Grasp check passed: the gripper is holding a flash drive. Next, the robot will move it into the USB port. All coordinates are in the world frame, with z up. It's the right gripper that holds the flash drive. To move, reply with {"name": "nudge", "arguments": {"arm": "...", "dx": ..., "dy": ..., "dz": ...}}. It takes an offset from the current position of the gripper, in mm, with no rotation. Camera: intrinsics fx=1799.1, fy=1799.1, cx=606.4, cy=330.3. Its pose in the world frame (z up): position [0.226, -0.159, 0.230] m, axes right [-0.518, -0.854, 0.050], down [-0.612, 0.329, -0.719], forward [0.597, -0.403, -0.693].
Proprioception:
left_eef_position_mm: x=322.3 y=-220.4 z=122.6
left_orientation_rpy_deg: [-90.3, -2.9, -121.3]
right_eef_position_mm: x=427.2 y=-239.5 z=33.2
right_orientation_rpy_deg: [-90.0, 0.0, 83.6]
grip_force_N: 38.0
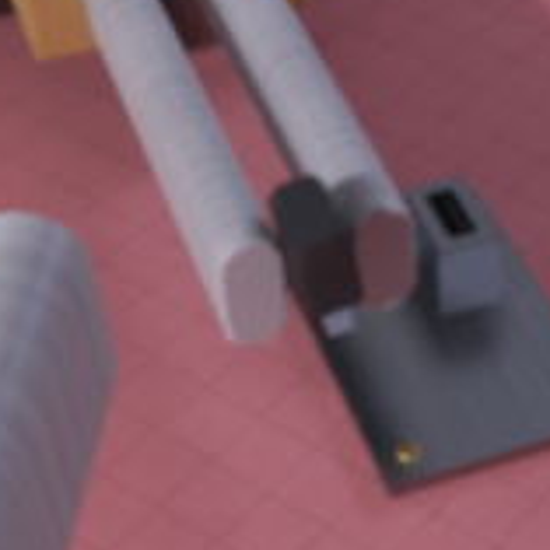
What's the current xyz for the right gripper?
x=427.2 y=-239.5 z=33.2

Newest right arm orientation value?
[-90.0, 0.0, 83.6]

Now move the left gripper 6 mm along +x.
{"name": "nudge", "arguments": {"arm": "left", "dx": 6.0, "dy": 0.0, "dz": 0.0}}

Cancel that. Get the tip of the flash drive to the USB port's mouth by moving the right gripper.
{"name": "nudge", "arguments": {"arm": "right", "dx": 13.7, "dy": -30.2, "dz": -2.3}}
